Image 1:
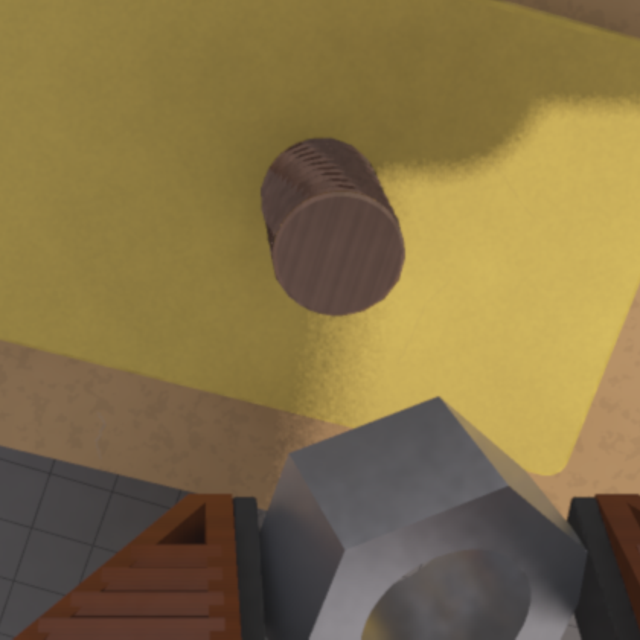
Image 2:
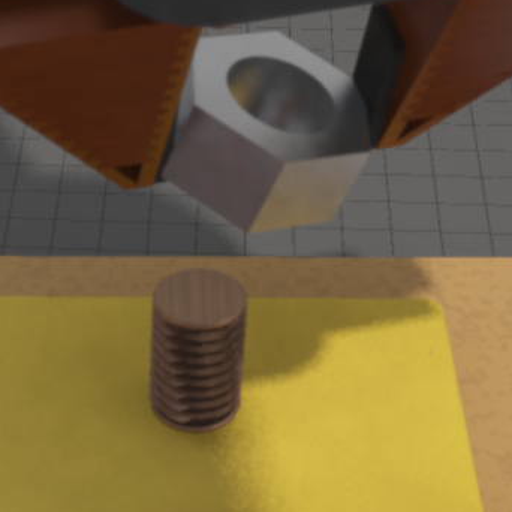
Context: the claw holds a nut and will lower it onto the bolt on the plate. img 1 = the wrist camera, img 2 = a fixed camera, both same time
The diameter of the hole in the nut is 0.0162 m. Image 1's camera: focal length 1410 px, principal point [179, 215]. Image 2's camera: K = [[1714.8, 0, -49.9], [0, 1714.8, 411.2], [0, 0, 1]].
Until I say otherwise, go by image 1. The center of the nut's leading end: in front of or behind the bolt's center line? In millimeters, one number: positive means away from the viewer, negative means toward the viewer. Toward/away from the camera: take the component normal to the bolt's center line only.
14
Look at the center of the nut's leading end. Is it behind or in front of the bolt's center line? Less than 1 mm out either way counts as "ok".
Behind
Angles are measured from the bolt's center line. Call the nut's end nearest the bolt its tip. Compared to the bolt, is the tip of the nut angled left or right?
Left.
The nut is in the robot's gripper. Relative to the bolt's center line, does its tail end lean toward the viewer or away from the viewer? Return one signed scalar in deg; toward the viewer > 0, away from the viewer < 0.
-14
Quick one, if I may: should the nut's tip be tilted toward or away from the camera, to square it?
Away
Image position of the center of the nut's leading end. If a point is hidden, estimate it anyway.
[383, 523]
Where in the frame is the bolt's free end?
[339, 255]
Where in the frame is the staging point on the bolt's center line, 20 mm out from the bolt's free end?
[360, 322]
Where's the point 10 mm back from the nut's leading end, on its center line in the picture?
[429, 595]
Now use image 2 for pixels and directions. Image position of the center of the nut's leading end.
[244, 166]
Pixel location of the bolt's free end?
[199, 295]
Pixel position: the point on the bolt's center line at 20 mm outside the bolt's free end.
[204, 196]
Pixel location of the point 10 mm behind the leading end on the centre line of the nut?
[271, 114]
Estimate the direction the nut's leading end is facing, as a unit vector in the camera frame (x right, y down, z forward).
[-0.25, 0.63, 0.74]
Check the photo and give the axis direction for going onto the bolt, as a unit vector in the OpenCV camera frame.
[0.06, 0.73, 0.68]
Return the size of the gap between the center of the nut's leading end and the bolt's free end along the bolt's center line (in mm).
35
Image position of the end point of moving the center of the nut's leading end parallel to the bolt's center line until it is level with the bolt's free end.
[231, 349]
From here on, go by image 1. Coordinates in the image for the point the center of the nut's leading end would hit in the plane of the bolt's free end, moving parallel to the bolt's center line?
[342, 369]
